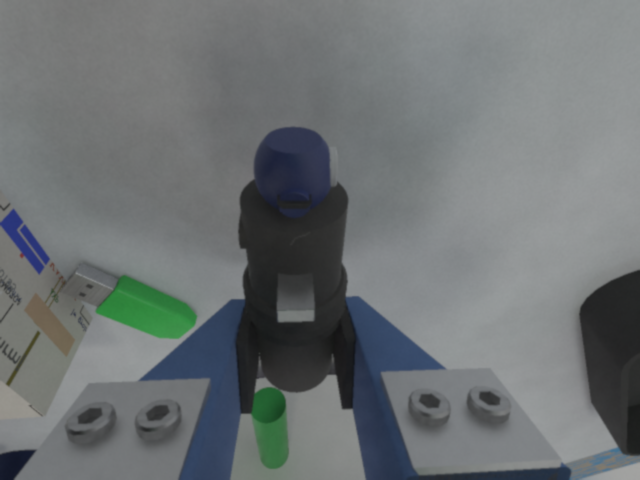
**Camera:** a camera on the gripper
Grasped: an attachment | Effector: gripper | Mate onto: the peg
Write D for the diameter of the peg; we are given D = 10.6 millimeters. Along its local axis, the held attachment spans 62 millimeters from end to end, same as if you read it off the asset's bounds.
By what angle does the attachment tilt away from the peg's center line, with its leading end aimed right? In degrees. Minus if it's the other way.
0.0

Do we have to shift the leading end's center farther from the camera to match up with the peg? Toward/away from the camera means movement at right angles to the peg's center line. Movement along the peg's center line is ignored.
No

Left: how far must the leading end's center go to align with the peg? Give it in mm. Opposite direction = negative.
9

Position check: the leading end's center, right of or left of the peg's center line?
Right
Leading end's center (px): [296, 358]
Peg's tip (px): [267, 404]
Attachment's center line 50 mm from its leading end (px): [294, 202]
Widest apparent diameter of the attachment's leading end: 71 px
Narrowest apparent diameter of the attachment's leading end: 64 px
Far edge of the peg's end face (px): [267, 387]
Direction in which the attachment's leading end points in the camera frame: [-0.04, 0.74, 0.67]
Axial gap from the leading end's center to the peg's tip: 20 mm
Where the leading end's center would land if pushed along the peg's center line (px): [297, 395]
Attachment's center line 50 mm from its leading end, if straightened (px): [294, 202]
